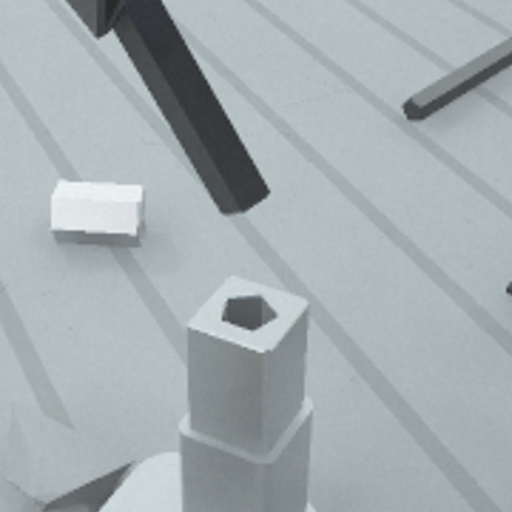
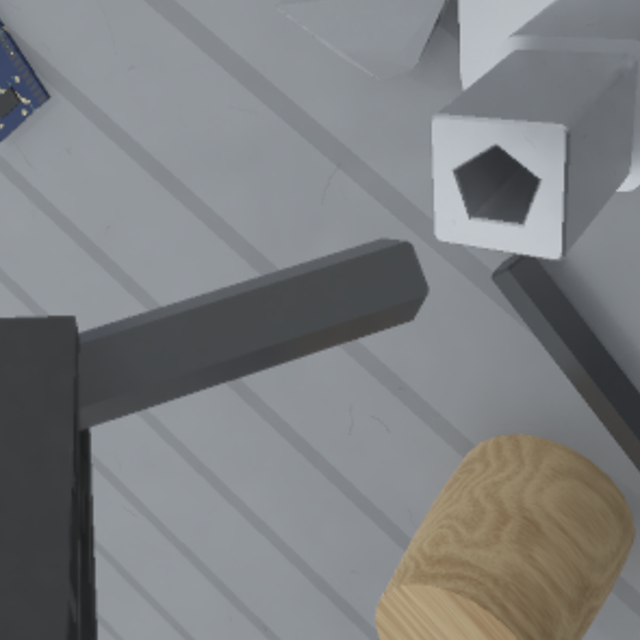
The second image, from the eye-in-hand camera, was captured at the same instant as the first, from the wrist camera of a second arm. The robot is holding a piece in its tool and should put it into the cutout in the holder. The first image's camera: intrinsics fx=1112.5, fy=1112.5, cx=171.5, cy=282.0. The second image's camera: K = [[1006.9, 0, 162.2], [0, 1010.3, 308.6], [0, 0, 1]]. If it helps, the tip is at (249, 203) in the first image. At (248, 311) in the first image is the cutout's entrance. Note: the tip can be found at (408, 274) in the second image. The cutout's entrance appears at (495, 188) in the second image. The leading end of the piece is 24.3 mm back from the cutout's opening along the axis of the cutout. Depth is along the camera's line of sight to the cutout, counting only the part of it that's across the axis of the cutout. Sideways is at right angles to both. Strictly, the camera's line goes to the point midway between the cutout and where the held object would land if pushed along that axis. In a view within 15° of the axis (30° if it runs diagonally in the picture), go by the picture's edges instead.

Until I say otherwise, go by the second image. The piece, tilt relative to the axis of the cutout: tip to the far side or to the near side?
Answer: near side
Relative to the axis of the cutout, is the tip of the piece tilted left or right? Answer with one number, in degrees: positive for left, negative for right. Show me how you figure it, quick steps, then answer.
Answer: Tip at (408, 274)
30 mm back along its center line: (160, 354)
If it were straight, that would be at (265, 419)
The difference has a component of 127.4 px left
At about 9.96 px/mm, that's 127.4 / 9.96 = 12.8 mm
Its tail end leans asin(12.8 / 30) = 25° that way, so its tip points right
Answer: -25
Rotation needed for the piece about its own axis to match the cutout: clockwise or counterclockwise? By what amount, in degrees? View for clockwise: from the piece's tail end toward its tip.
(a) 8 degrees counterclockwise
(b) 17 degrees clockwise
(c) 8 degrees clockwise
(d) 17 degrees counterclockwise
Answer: d
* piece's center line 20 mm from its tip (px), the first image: (193, 106)
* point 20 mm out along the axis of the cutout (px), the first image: (250, 223)
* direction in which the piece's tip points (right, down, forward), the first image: [0.50, 0.82, 0.26]
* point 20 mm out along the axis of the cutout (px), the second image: (427, 257)
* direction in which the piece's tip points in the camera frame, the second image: [0.94, -0.29, 0.19]
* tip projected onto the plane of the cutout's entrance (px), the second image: (493, 188)
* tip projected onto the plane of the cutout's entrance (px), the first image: (247, 311)
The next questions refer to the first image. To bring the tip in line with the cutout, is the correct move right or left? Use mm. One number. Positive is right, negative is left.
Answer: 0.2
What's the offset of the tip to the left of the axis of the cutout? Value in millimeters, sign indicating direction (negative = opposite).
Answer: 0.2
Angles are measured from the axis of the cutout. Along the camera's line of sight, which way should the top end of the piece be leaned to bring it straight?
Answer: Toward the camera
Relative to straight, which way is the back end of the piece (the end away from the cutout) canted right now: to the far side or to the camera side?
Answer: Far side
